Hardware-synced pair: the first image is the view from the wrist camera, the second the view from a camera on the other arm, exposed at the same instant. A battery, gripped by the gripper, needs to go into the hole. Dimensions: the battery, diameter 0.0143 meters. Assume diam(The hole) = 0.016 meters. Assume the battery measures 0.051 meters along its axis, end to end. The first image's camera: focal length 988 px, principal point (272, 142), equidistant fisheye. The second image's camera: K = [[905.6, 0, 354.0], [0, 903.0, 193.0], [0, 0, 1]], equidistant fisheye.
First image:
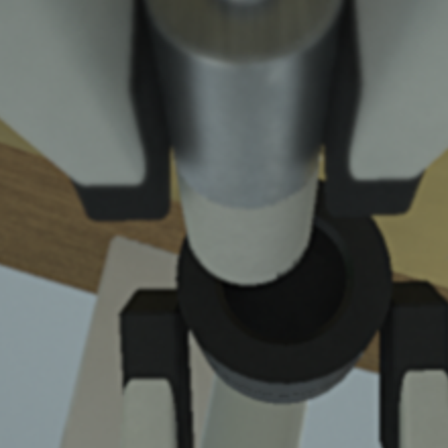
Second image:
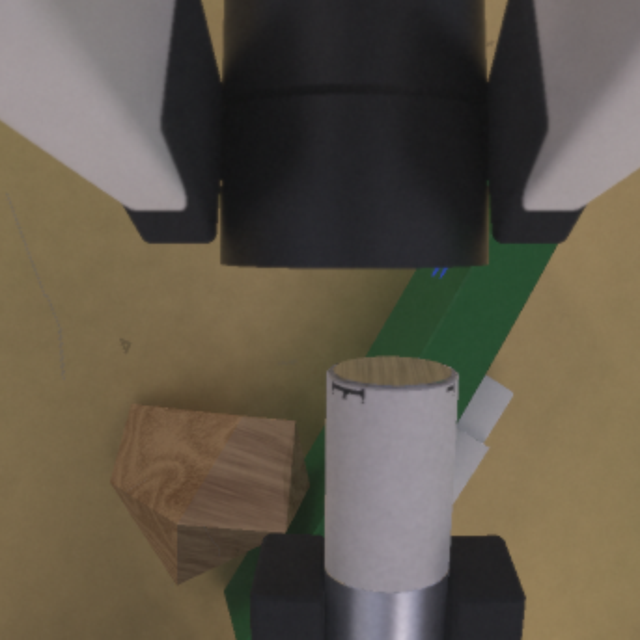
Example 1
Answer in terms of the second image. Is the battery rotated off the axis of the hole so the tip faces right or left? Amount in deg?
1 deg right
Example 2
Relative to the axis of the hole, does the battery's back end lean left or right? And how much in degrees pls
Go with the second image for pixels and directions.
1 deg left
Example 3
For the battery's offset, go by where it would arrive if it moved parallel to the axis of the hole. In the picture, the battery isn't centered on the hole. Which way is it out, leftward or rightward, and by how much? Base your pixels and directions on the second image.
Rightward, 4 mm
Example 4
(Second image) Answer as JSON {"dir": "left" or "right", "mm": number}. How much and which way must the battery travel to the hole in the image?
{"dir": "left", "mm": 4}
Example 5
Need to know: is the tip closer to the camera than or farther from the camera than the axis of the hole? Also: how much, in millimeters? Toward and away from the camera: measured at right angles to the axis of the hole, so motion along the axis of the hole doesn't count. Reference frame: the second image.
4 mm farther
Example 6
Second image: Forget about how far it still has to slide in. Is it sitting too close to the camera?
No
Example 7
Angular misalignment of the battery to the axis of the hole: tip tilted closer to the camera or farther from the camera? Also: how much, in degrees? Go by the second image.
6 deg closer
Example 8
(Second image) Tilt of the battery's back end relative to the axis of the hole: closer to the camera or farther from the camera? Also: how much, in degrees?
6 deg farther
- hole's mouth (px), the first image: (284, 276)
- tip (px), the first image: (248, 226)
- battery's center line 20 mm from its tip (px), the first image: (247, 154)
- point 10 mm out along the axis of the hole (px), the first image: (285, 258)
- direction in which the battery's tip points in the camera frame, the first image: [-0.01, 0.43, 0.90]
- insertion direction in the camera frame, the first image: [0.00, 0.34, 0.94]
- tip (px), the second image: (392, 370)
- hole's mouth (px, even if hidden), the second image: (354, 264)
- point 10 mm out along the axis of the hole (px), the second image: (354, 359)
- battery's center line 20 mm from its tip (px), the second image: (387, 537)
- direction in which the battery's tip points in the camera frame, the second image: [0.02, -1.00, -0.05]
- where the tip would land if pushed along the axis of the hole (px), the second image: (393, 263)
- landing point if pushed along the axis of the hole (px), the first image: (251, 249)
